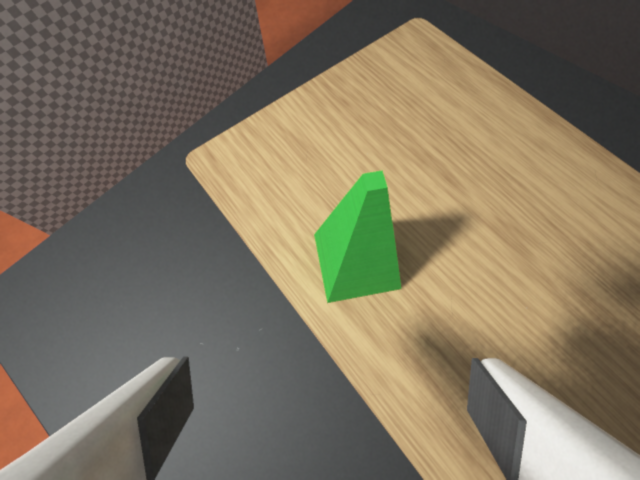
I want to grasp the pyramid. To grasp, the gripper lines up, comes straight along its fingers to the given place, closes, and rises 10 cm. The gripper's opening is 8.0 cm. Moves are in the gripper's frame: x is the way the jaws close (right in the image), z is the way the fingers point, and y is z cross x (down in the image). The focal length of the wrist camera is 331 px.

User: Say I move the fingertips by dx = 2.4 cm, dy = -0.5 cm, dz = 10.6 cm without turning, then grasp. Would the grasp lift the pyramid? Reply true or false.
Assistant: false

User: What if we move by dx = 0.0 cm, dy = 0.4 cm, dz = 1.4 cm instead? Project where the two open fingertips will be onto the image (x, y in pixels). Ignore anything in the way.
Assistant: [210, 364] and [449, 366]

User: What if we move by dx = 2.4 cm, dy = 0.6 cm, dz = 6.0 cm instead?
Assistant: [293, 311] and [464, 311]
